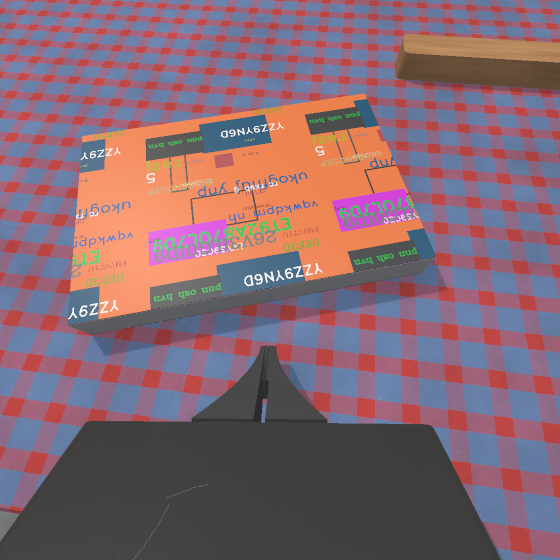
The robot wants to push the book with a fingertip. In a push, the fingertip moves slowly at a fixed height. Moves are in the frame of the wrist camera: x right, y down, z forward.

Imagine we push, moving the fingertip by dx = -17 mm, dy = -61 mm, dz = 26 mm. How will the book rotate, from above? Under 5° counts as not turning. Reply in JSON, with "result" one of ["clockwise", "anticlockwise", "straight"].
{"result": "straight"}
